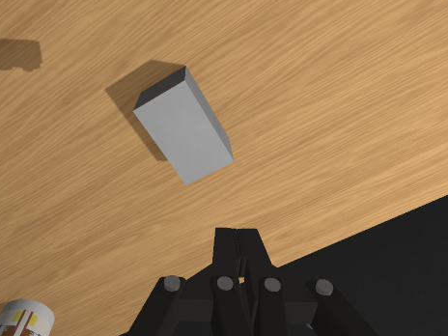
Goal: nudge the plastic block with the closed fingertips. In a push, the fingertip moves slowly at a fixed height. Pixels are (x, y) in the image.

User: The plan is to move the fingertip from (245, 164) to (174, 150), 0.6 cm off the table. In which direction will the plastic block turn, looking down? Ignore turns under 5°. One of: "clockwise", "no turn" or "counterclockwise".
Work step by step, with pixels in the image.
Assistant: In the image, it goes mostly left.
The center of mass is at (186, 125). Projected to the push's height, it's at (186, 118).
The push's line passes below the center of mass.
Pushing left, below the center of mass, turns it clockwise.
Answer: clockwise
